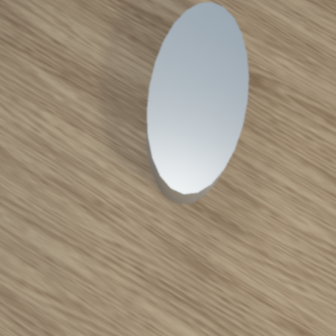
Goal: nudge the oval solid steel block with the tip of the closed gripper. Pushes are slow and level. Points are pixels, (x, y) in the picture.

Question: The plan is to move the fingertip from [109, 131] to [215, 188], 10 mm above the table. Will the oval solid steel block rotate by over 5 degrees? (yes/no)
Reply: yes
